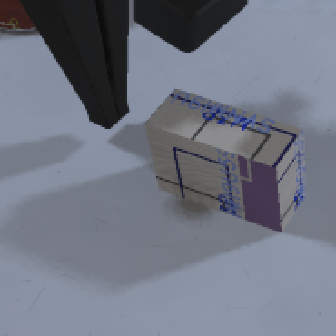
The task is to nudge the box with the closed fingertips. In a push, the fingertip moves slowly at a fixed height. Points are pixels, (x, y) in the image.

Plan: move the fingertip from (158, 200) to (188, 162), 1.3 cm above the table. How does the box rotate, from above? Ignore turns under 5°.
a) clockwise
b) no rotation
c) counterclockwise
a
